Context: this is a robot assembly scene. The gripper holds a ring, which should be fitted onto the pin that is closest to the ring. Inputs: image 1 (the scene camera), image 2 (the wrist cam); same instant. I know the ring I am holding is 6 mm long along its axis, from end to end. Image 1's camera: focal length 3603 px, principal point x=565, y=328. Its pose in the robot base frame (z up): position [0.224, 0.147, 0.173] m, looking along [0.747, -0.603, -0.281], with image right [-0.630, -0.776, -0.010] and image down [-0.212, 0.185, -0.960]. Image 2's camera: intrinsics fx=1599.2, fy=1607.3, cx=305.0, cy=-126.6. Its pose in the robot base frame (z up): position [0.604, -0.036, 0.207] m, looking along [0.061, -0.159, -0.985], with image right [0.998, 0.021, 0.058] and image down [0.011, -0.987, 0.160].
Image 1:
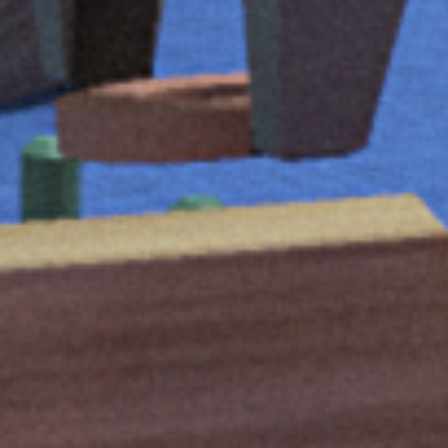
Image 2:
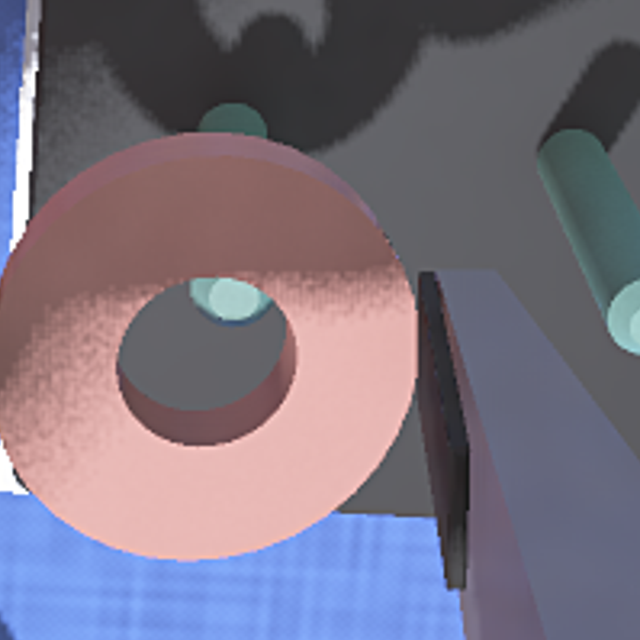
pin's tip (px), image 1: x=200, y=198
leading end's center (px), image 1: x=208, y=141
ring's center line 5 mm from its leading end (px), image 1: x=205, y=103
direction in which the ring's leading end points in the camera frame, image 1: [0.06, 0.98, 0.19]
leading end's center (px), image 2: x=200, y=329
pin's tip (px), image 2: x=234, y=297
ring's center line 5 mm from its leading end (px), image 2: x=206, y=355
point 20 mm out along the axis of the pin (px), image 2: x=235, y=414
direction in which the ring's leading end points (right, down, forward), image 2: [-0.16, -0.18, 0.97]
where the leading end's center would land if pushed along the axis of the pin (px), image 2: x=202, y=286
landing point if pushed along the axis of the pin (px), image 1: x=206, y=203
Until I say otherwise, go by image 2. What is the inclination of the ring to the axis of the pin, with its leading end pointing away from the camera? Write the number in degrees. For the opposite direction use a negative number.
4
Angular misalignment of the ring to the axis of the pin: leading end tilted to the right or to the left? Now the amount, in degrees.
left, 6°
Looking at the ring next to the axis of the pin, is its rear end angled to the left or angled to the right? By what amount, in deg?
right, 6°
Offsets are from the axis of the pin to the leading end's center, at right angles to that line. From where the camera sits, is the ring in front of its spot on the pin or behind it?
in front
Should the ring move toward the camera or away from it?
away
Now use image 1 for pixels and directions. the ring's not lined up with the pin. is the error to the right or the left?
to the right
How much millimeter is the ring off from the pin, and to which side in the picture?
1 mm to the right
